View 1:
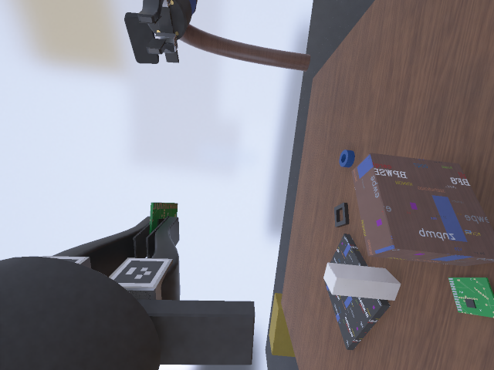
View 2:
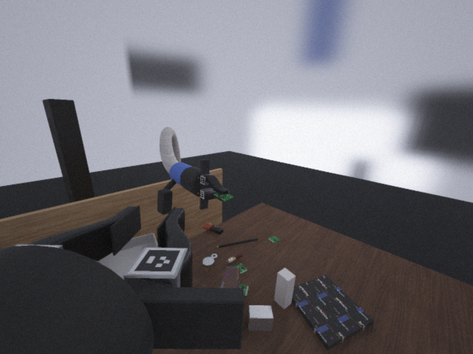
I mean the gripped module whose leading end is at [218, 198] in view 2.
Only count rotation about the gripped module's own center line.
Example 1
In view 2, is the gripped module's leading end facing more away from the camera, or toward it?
Toward

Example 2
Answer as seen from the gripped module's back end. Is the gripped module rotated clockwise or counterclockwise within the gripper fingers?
Counterclockwise
